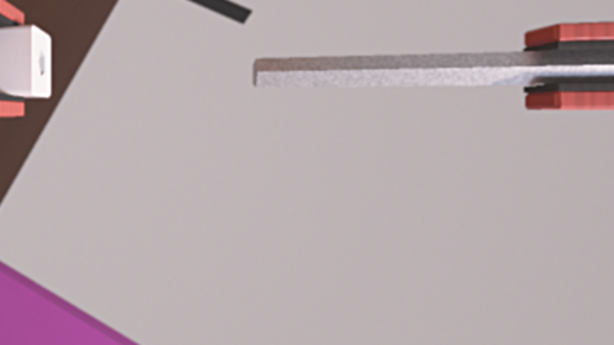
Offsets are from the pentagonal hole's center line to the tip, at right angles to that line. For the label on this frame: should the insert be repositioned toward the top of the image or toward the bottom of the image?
Top
